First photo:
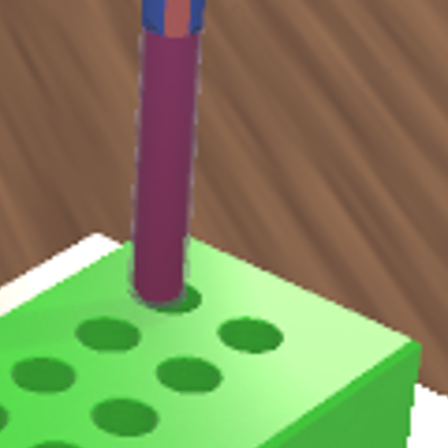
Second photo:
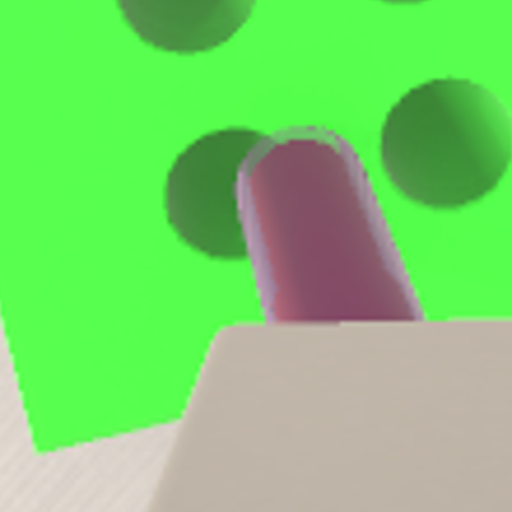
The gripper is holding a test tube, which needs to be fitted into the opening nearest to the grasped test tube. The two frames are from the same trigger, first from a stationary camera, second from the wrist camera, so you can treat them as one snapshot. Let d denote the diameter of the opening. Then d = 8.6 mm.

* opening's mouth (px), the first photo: (169, 296)
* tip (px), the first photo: (157, 295)
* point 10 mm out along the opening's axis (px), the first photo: (175, 234)
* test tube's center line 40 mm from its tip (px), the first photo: (171, 30)
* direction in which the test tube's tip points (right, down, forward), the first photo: [0.00, 0.90, 0.43]
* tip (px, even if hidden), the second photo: (299, 181)
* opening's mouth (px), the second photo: (235, 195)
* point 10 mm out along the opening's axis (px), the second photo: (250, 252)
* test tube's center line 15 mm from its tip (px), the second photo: (331, 280)
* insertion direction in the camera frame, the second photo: [-0.15, -0.22, 0.96]
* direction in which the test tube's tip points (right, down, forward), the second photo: [-0.15, -0.26, 0.96]
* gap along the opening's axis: 0.002 m
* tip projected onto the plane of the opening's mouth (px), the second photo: (295, 170)
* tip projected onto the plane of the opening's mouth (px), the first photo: (156, 309)

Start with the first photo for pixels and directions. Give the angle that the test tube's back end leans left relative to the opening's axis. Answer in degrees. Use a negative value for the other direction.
1

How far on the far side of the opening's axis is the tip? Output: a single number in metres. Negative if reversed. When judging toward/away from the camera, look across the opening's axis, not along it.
-0.004

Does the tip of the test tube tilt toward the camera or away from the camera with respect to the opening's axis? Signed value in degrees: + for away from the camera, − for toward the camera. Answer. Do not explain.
-1

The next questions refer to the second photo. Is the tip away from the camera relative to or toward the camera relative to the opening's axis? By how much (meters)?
0.000 m
